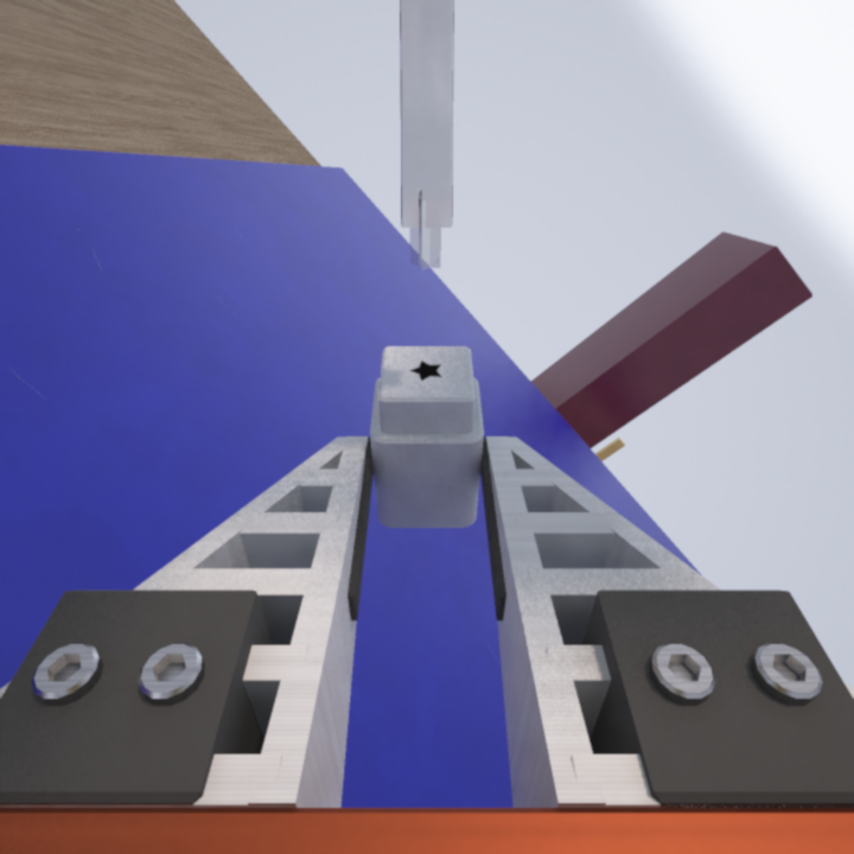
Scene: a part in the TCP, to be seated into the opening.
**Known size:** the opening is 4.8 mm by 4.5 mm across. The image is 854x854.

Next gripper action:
It's lined up and straight, so guide it straight in.
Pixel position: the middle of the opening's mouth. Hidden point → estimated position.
[427, 370]
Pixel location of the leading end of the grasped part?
[427, 263]
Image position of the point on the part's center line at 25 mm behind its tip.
[427, 8]
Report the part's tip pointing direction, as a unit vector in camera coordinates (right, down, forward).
[0.00, 0.74, 0.67]
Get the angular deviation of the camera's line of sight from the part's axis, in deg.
64°
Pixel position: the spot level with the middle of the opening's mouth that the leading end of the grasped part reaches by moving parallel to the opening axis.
[427, 370]
